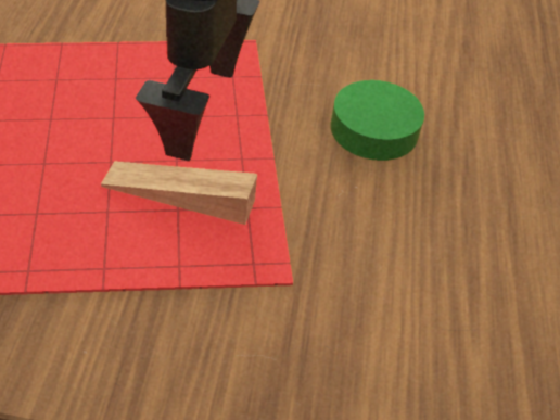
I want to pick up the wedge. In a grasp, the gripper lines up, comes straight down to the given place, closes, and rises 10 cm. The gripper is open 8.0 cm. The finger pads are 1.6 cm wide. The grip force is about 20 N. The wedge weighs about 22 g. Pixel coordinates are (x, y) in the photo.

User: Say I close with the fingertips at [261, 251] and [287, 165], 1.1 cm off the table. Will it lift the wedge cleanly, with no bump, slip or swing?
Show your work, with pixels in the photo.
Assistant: Way in: clear.
Between the pads: nothing. They close 0.8 cm to the side of it.
Answer: No.
